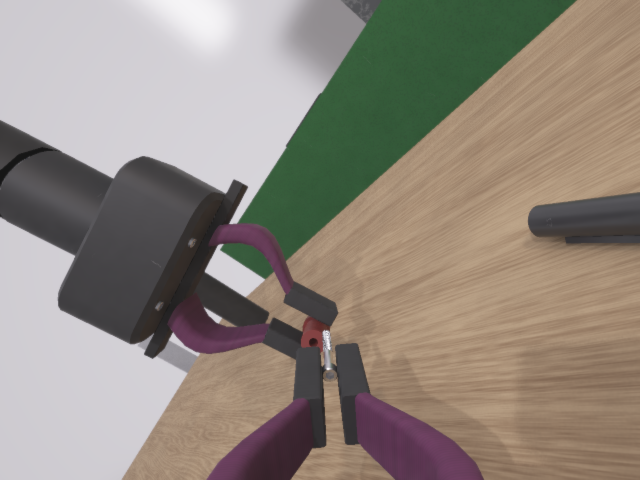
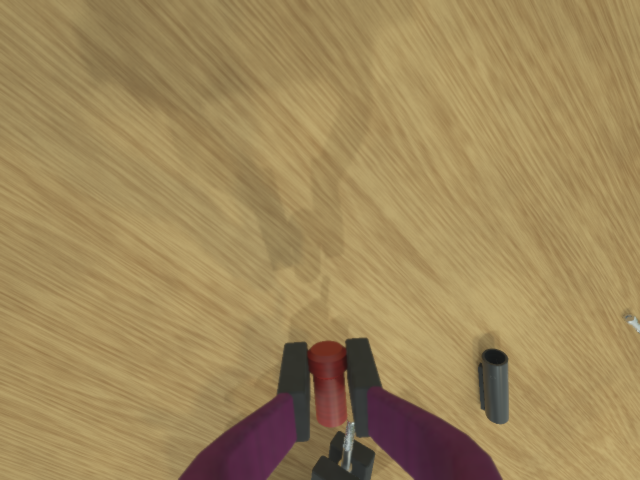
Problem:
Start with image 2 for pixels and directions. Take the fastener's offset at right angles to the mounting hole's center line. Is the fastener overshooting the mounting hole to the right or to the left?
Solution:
right

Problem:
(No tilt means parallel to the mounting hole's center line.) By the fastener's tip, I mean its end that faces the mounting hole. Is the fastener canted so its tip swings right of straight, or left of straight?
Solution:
Right

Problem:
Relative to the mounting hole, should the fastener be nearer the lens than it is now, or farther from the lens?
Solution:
Nearer

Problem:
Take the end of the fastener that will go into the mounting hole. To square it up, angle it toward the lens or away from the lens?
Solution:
Away from the lens

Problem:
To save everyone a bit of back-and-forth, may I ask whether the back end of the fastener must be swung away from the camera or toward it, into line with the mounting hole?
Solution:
Toward

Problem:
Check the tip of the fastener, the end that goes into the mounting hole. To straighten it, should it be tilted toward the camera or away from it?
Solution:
Away from it
